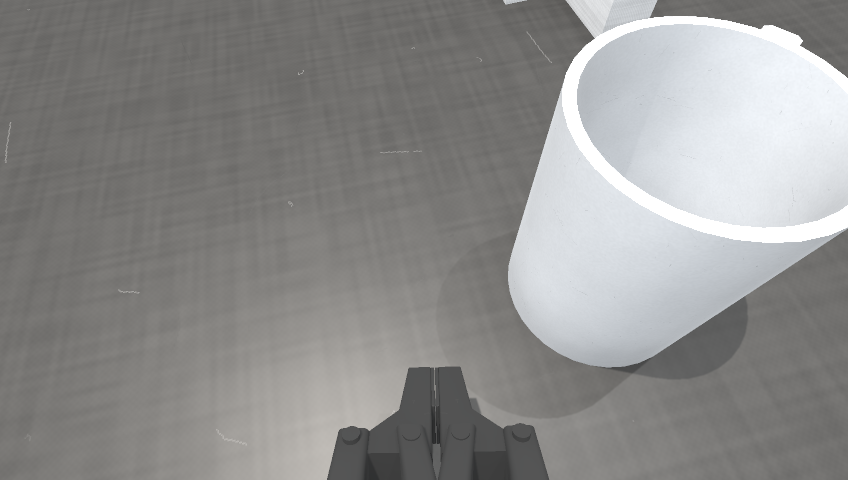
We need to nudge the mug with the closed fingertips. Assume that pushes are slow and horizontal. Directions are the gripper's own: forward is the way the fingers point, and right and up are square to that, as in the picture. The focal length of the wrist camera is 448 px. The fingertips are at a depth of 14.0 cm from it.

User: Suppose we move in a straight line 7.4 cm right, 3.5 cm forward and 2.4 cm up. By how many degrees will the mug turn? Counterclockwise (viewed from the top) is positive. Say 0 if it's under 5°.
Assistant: 21

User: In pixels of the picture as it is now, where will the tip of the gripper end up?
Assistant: [639, 260]

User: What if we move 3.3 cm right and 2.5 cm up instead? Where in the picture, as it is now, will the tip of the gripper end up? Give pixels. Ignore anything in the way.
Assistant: [547, 316]

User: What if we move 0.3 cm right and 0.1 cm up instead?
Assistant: [444, 383]

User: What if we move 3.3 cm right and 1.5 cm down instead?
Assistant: [535, 418]
